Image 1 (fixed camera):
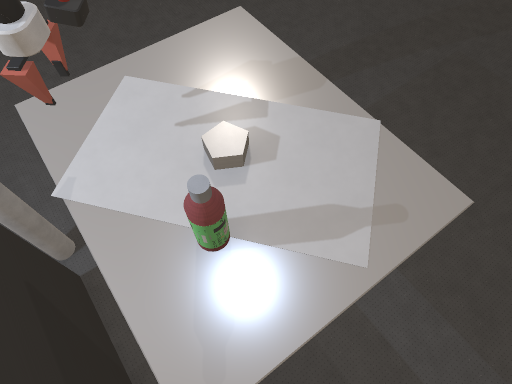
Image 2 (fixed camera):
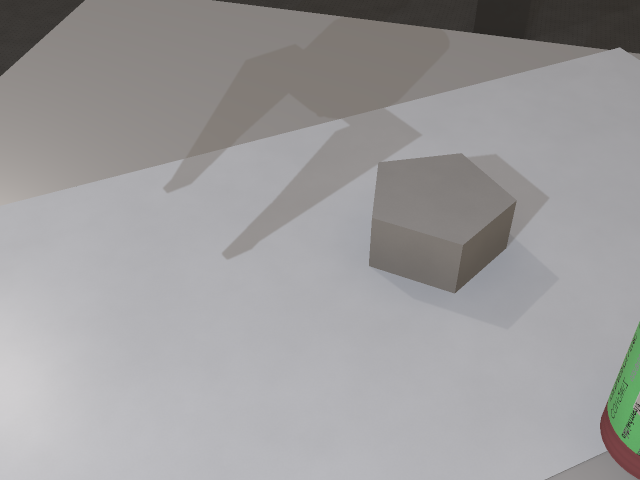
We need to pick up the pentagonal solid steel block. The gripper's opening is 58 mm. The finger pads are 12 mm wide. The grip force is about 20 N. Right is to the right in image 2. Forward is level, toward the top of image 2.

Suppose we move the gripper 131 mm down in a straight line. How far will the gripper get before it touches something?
About 125 mm
